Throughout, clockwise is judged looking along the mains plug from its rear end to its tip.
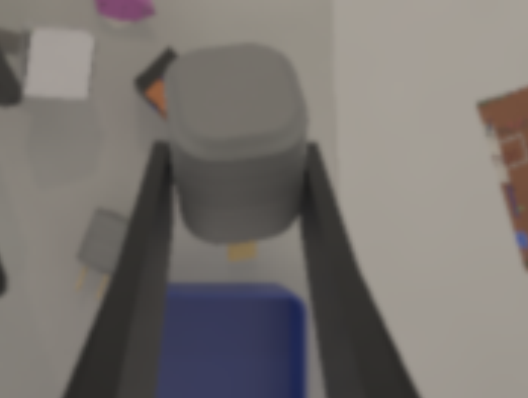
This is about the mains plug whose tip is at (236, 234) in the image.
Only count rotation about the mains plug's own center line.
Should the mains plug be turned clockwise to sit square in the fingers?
yes
